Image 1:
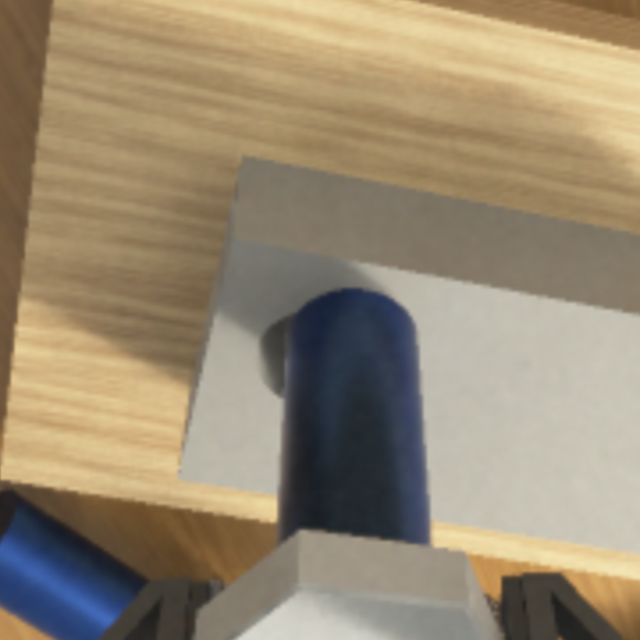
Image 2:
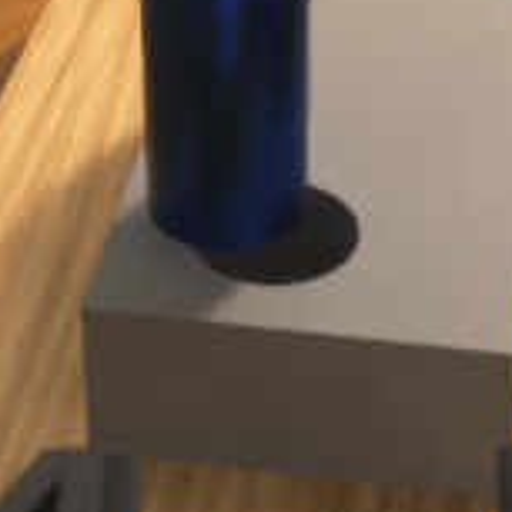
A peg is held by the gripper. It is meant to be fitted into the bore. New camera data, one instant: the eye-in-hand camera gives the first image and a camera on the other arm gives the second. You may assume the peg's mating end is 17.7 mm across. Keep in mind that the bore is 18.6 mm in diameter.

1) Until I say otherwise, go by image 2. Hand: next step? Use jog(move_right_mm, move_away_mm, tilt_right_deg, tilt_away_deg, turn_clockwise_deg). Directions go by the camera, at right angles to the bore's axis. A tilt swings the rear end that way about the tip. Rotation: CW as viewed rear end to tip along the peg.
jog(5.1, -3.7, 0, 0, 0)
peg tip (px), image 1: (352, 339)
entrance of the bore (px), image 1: (323, 360)
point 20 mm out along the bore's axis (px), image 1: (321, 467)
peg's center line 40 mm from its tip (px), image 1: (354, 579)
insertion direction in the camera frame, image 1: [-0.01, -0.60, 0.80]
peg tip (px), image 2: (227, 200)
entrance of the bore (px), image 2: (274, 231)
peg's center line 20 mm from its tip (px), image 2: (225, 47)
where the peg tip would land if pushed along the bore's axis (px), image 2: (227, 210)
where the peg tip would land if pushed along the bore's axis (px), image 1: (352, 333)
